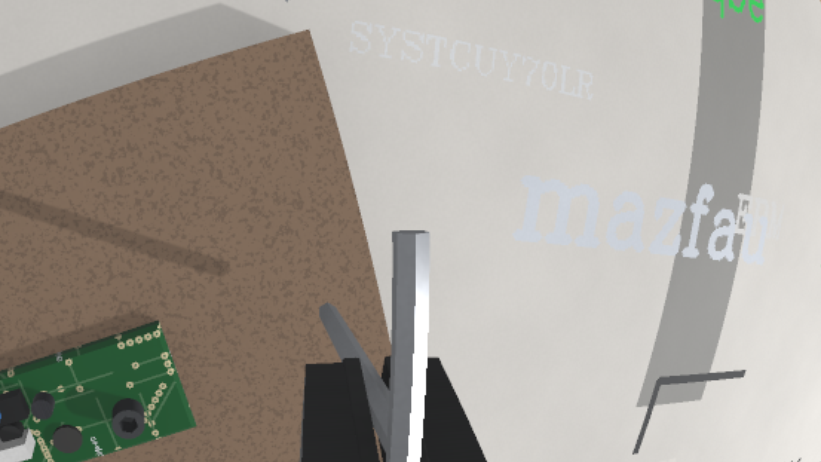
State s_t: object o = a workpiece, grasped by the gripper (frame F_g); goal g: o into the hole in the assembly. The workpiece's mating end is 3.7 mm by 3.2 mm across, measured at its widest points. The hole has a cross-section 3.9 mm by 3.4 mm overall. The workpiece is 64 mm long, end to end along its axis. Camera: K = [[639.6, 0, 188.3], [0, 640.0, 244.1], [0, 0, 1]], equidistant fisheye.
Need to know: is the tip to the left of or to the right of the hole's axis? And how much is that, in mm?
44 mm right

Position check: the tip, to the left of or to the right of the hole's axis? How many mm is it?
44 mm right

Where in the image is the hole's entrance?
[128, 424]

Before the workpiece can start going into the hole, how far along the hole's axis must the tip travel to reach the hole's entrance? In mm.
1 mm

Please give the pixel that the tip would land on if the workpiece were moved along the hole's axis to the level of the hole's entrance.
[324, 309]

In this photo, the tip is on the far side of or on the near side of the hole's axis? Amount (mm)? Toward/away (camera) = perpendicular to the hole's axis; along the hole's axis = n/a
9 mm to the near side

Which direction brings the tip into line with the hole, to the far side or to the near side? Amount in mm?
9 mm to the far side

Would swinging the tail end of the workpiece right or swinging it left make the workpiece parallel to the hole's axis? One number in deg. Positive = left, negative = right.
-8

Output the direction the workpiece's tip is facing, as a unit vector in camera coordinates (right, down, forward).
[0.08, -0.12, 0.99]

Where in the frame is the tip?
[327, 311]

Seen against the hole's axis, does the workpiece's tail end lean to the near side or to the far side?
Near side

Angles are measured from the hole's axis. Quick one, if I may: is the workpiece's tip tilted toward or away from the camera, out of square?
Away

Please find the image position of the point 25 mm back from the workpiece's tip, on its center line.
[347, 347]
